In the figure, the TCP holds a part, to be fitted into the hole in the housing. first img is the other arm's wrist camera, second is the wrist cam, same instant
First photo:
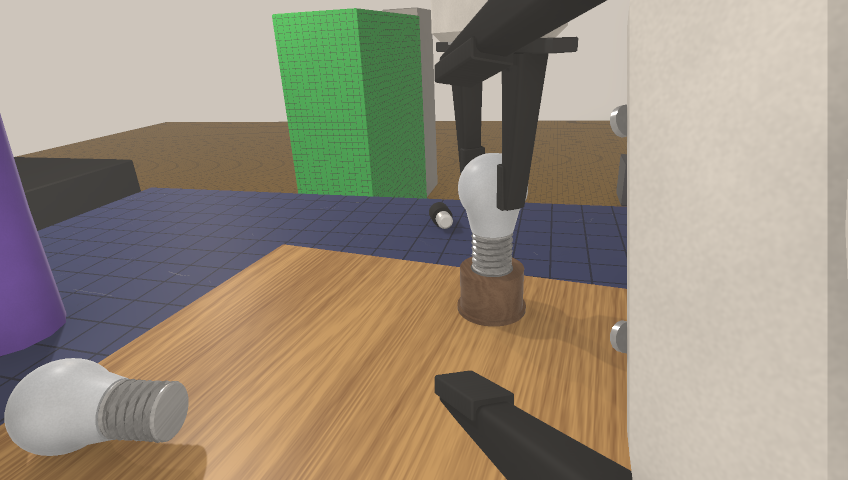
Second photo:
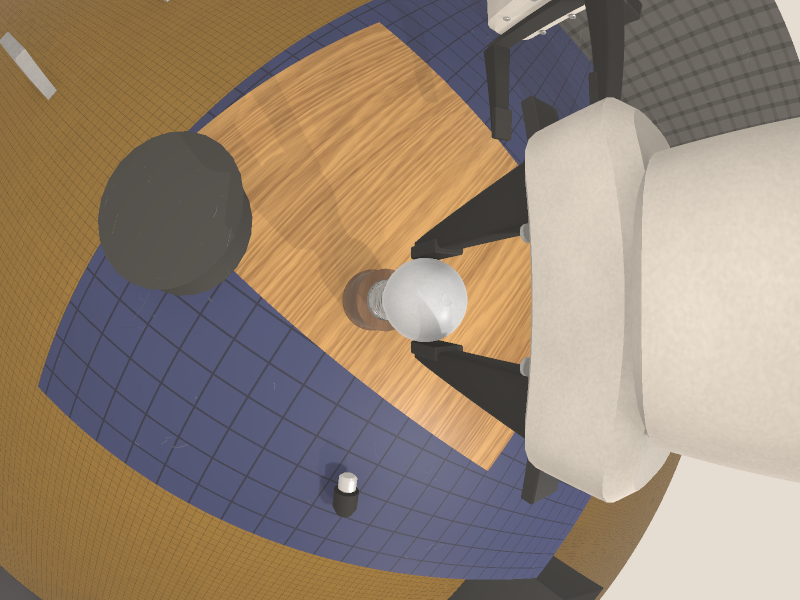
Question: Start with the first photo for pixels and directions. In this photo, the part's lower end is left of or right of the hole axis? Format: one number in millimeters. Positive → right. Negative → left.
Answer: 0.0

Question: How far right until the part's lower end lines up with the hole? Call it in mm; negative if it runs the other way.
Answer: 0.0

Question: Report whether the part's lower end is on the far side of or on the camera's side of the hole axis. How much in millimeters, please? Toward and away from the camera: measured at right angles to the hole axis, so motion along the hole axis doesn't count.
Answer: 0.0 mm
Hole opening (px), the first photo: (491, 267)
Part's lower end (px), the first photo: (491, 267)
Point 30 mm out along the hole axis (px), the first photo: (492, 223)
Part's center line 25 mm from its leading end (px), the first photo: (492, 231)
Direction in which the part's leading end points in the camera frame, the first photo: [0.05, 0.93, 0.37]
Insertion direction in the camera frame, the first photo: [0.05, 0.93, 0.37]
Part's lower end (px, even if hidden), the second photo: (386, 299)
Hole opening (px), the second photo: (386, 300)
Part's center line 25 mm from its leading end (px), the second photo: (402, 299)
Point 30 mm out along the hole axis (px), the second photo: (405, 300)
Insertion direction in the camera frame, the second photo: [-0.40, 0.00, 0.92]
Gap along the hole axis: 0.2 mm
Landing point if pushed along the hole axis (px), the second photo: (386, 299)
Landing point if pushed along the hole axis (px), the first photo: (491, 267)

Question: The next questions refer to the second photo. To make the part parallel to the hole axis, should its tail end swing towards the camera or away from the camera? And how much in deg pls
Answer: 0°
